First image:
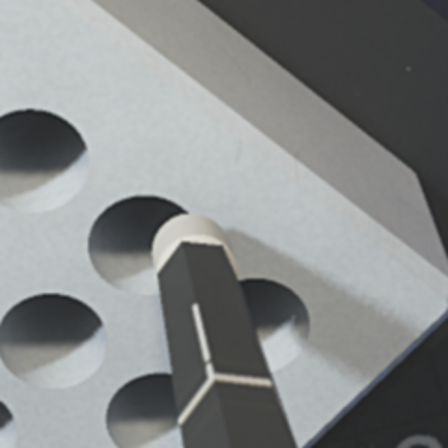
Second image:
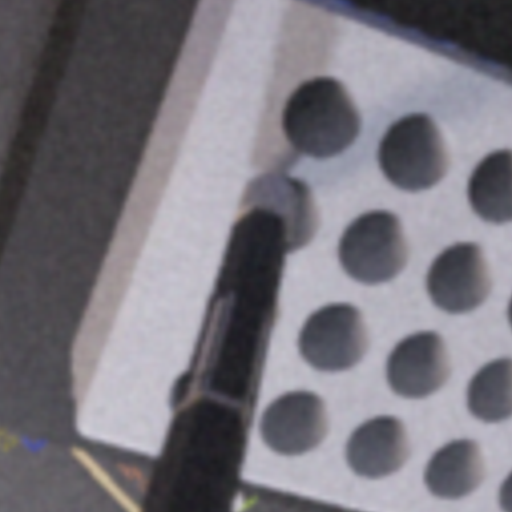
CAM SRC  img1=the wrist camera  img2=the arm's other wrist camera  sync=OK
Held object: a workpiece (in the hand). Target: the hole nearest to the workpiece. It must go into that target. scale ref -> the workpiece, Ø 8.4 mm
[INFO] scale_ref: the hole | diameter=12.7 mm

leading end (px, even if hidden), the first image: (191, 250)
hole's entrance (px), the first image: (144, 245)
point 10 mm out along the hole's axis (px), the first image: (146, 294)
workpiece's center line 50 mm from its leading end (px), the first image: (226, 391)
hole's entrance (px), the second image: (283, 216)
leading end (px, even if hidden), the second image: (269, 197)
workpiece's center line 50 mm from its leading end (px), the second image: (223, 379)
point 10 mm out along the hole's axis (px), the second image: (298, 238)
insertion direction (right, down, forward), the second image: [0.01, -0.39, 0.92]
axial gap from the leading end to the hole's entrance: 3.7 mm
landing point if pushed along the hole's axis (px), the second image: (264, 190)
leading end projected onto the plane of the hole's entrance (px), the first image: (189, 233)

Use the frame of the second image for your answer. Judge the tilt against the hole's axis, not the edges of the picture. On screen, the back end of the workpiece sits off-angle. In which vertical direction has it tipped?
Down

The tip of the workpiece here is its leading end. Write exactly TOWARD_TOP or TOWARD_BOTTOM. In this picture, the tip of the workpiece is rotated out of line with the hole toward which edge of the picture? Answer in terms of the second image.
TOWARD_TOP

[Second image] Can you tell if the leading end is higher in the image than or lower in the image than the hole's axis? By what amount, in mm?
higher, 4.0 mm

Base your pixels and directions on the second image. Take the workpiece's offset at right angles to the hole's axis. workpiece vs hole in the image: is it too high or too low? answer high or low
high

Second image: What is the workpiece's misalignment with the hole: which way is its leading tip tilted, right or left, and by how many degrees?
Right, 17 degrees

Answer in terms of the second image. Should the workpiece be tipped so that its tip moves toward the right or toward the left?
Its tip should move toward the left.

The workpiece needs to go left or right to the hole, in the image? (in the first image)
Left

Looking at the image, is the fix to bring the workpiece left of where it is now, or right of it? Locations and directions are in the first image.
The fix is to bring it left.
